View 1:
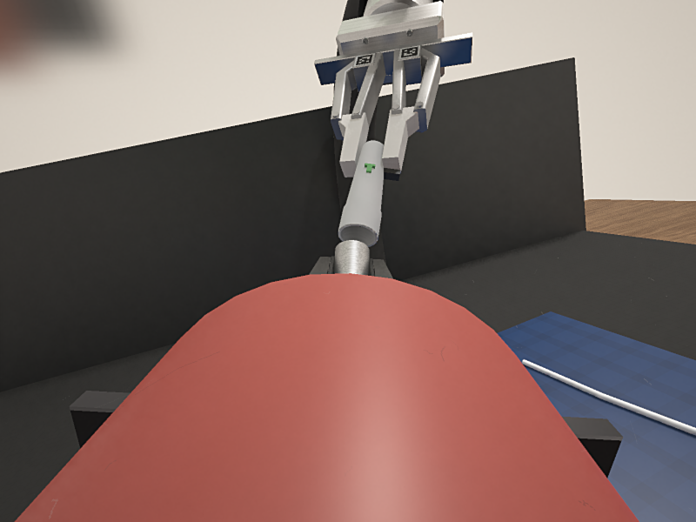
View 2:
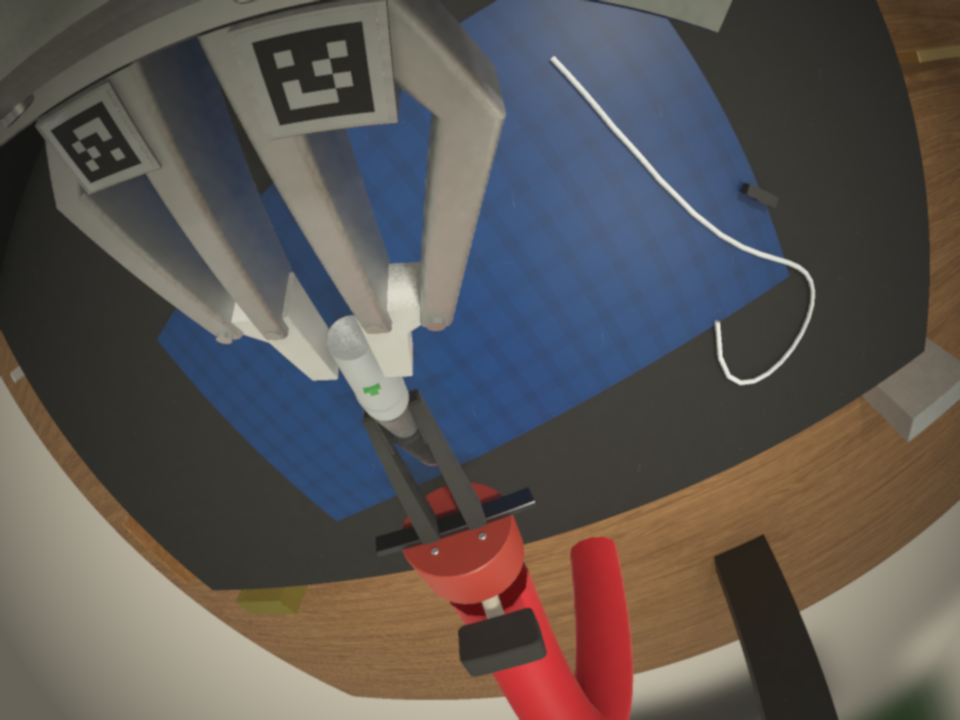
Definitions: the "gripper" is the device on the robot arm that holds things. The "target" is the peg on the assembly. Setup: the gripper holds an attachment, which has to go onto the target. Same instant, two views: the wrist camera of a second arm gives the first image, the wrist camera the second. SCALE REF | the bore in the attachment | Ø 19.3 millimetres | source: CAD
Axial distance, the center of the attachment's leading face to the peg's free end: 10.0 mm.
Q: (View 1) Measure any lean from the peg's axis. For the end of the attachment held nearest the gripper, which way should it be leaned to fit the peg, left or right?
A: left

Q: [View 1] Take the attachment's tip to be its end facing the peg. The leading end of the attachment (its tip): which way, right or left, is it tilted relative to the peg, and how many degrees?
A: Left, 7°

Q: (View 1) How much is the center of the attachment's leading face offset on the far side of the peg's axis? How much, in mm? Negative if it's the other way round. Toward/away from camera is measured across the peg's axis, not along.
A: 0.0

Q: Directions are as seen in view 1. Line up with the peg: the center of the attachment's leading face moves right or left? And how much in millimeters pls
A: left, 2.6 mm

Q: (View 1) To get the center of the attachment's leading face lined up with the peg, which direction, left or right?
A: left

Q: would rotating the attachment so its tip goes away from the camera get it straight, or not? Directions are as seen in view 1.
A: no
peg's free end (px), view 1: (352, 251)
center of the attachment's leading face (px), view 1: (357, 236)
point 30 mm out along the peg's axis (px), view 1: (354, 209)
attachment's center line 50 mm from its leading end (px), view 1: (369, 171)
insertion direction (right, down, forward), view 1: [-0.05, 0.81, -0.58]
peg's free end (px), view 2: (386, 405)
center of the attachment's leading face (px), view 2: (385, 398)
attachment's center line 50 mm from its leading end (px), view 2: (362, 360)
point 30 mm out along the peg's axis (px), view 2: (366, 385)
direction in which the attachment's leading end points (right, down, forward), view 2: [-0.05, 0.37, 0.93]
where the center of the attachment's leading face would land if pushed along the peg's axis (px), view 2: (391, 404)
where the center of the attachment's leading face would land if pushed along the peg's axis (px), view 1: (357, 251)
